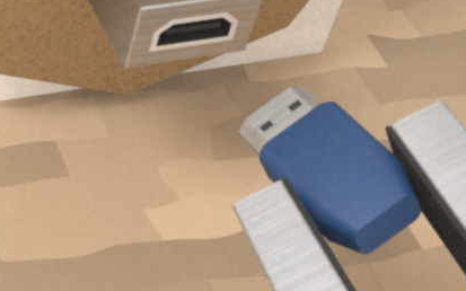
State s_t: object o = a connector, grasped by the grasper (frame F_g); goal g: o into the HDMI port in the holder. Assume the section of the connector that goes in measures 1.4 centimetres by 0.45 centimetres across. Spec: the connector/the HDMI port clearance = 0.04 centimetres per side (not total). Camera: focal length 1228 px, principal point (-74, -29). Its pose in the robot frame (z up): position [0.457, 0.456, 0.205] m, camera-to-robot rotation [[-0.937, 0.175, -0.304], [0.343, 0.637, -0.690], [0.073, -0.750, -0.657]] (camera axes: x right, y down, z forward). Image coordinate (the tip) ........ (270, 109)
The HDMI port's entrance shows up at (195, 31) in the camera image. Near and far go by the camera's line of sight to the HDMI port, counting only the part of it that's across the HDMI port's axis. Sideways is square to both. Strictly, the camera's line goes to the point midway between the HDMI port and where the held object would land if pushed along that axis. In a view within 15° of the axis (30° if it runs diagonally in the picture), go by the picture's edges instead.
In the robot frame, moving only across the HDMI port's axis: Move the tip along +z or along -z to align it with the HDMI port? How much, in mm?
+z, 4.5 mm

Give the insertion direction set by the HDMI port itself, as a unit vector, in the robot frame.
[-0.09, -1.00, 0.00]

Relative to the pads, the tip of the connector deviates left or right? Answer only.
left

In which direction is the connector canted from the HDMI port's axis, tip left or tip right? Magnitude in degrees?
left, 11°

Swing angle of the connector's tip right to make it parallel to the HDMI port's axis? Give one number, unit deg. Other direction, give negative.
11

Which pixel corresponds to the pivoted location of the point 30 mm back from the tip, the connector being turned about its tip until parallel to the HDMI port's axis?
(355, 244)

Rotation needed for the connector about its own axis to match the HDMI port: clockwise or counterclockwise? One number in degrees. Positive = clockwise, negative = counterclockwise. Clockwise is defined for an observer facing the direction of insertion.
30

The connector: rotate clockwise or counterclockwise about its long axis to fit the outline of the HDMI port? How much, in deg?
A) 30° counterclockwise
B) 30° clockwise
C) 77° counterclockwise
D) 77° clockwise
B

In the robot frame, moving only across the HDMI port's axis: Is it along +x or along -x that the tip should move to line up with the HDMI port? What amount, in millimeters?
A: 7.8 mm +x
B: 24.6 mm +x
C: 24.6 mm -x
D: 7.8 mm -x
A

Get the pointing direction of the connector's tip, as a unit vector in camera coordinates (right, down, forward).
[-0.36, -0.48, 0.80]

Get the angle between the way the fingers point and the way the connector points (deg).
12°

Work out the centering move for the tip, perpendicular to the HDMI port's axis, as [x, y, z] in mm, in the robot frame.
[7.8, -0.7, 4.5]

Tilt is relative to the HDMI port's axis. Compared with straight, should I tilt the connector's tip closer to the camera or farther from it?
Closer to the camera.

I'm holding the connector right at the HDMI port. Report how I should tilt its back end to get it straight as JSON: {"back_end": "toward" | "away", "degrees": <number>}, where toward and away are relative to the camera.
{"back_end": "away", "degrees": 6}

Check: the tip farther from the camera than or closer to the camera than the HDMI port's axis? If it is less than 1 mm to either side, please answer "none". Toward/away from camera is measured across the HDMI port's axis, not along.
farther

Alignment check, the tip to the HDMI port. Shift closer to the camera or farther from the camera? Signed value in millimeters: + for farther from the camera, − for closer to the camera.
-8.1

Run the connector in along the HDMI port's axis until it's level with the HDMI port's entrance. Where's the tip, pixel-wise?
(227, 42)

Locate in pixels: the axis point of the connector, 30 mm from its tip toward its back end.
(379, 216)
